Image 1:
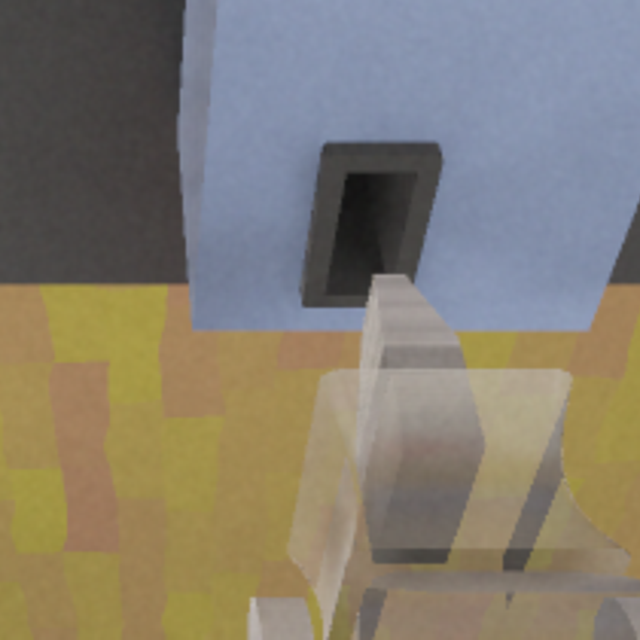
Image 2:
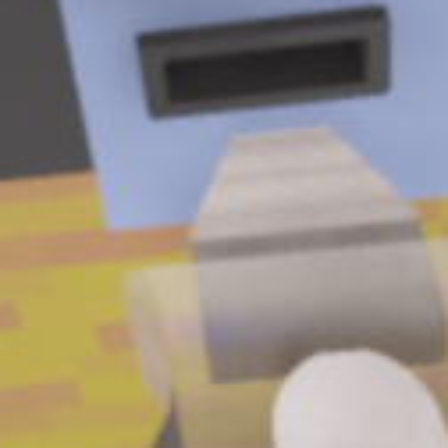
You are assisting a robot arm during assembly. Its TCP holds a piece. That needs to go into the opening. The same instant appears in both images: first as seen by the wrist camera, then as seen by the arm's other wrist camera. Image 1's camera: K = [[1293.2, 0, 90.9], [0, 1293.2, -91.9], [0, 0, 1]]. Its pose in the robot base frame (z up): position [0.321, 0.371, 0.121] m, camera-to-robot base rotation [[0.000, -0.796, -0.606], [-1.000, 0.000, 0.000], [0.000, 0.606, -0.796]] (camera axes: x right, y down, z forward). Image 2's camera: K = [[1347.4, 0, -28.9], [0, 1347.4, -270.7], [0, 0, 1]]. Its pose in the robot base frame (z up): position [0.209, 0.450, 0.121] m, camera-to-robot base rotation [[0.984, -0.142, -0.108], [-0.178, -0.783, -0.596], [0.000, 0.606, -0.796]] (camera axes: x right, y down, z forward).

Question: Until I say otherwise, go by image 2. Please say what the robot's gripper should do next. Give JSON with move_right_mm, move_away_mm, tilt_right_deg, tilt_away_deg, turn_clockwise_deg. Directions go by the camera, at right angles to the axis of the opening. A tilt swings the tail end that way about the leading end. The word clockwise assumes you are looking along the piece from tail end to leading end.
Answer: {"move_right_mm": 0.0, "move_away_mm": 0.0, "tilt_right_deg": 0, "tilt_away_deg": 0, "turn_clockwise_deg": 0}
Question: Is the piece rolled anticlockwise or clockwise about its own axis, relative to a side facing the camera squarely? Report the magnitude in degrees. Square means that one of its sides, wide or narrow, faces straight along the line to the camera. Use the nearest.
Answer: 5° clockwise
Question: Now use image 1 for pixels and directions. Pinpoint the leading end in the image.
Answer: x=383, y=302
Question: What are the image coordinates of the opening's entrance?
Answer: x=369, y=236
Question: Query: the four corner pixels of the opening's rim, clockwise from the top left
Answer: x=346, y=171, x=418, y=171, x=389, y=295, x=324, y=295
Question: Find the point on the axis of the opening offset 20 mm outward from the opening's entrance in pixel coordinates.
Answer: x=408, y=423
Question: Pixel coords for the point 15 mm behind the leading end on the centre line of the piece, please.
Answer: x=414, y=452
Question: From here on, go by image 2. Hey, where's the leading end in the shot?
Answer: x=280, y=140
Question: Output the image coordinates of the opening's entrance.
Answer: x=265, y=71
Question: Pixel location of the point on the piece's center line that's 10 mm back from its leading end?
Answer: x=302, y=241
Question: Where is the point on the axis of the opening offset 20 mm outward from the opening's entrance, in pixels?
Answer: x=307, y=266
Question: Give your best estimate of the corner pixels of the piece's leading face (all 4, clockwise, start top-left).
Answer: x=233, y=136, x=327, y=125, x=328, y=145, x=234, y=155
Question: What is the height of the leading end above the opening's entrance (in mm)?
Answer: 8
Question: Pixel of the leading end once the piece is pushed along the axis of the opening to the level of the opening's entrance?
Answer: x=265, y=71
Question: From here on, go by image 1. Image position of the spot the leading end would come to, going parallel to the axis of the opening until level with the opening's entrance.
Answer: x=369, y=236
